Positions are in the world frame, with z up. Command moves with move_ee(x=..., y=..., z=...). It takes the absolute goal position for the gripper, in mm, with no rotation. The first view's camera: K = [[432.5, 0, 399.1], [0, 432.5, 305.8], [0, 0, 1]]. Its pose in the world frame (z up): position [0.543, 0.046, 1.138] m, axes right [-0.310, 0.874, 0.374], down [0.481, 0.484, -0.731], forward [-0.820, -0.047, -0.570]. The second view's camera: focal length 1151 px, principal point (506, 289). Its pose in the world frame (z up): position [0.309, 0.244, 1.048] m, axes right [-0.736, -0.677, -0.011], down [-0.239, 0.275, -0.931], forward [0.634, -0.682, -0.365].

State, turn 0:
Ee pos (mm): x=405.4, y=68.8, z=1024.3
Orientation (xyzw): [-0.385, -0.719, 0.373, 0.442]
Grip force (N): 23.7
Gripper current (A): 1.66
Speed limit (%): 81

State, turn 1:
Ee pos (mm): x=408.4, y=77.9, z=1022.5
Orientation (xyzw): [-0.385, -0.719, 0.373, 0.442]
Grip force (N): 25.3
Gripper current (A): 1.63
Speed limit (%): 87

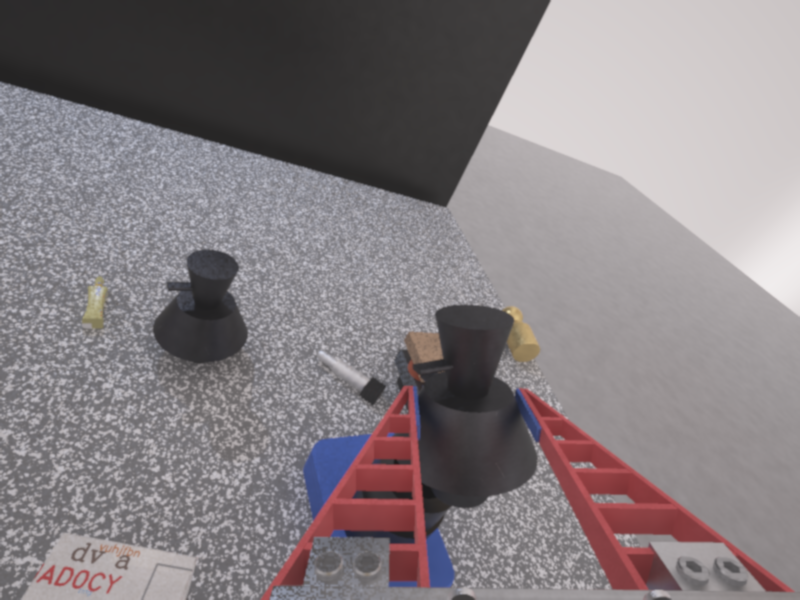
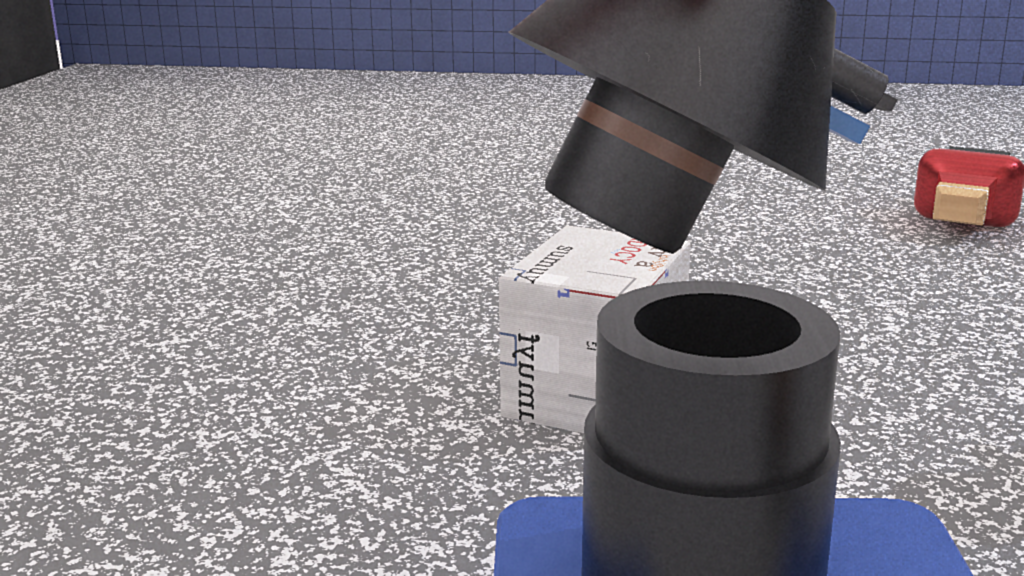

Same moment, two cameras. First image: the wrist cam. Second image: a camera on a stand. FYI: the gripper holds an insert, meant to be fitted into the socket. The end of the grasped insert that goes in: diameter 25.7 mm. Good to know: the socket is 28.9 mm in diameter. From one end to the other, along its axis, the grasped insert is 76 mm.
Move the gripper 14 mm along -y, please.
move_ee(x=408.4, y=63.9, z=1022.5)
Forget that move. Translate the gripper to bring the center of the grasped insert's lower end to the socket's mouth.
move_ee(x=394.7, y=64.3, z=1003.1)
